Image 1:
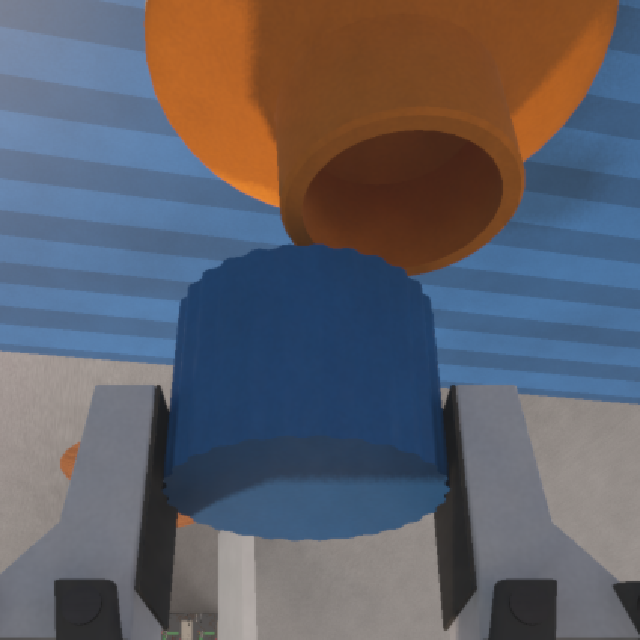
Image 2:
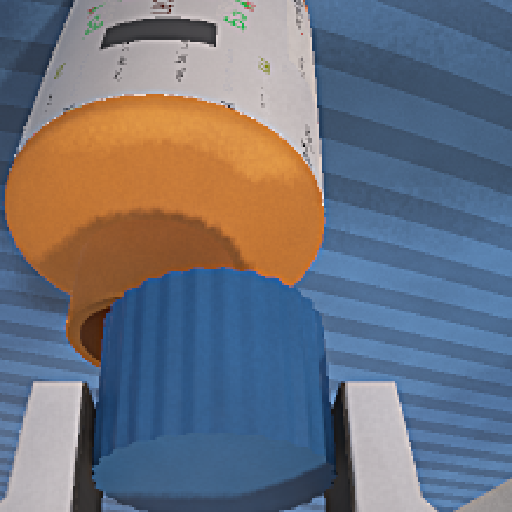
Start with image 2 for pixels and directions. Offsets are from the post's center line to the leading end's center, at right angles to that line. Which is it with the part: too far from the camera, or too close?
Too close to the camera, 18.3 mm.
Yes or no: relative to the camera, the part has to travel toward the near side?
No
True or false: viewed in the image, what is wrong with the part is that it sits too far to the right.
True
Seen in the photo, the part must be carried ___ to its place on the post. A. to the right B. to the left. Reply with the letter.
B
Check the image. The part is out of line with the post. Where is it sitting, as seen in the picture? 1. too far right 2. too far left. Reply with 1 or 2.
1
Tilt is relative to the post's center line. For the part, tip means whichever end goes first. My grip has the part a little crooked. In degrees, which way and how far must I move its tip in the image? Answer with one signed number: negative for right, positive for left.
-3°
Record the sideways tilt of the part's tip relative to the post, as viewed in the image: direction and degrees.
Left, 3°
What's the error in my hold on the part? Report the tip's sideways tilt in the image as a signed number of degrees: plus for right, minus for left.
-3°
